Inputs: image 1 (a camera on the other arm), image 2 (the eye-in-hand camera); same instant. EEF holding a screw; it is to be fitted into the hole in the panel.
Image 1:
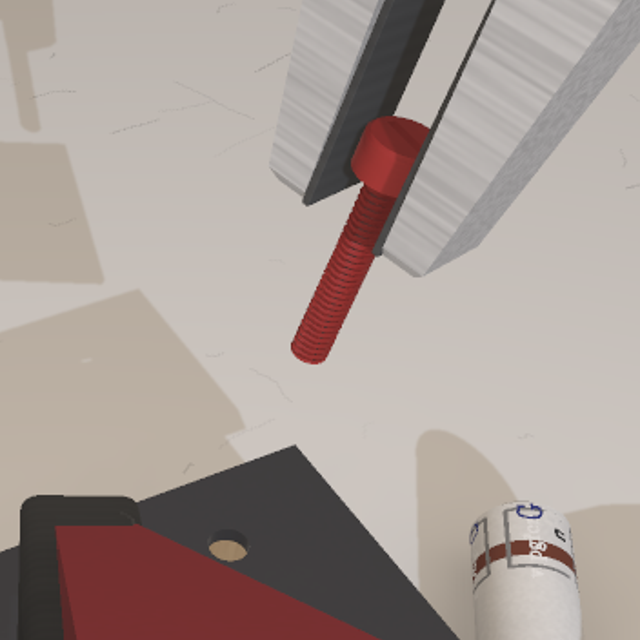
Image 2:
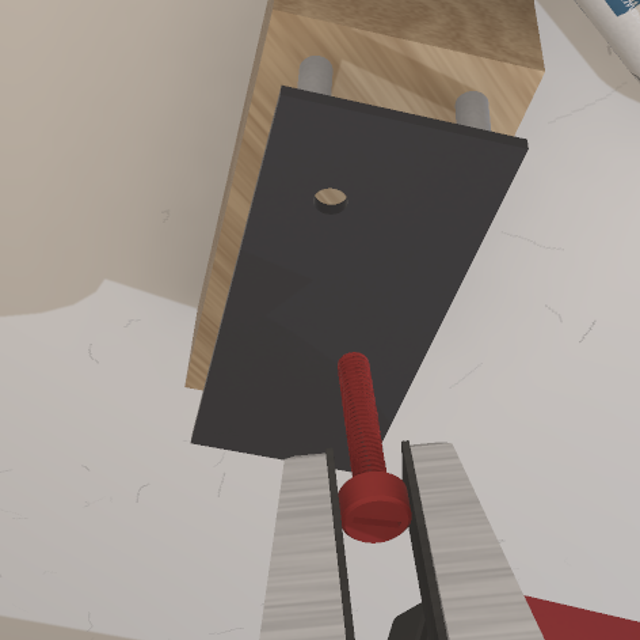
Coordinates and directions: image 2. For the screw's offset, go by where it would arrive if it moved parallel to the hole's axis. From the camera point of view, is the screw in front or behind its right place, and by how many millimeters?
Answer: In front, 2.8 mm
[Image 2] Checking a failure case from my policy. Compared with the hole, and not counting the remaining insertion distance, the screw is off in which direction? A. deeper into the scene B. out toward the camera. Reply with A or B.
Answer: B
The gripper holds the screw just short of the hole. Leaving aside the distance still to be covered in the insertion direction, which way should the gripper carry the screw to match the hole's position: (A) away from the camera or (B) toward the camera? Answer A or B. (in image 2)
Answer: A
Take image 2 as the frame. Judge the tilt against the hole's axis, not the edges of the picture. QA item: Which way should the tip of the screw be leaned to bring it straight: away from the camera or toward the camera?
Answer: The tip should be leaned 9° toward the camera.
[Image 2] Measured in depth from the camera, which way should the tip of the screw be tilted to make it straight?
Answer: Toward the camera
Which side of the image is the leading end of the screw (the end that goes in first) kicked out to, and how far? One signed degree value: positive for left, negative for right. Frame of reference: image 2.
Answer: 7°
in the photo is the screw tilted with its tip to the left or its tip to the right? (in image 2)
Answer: left
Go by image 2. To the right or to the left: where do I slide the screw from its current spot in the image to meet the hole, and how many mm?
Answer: To the left, 4.0 mm
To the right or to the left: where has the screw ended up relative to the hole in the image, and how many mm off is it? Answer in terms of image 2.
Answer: To the right, 4.0 mm
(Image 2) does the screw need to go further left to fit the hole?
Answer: yes
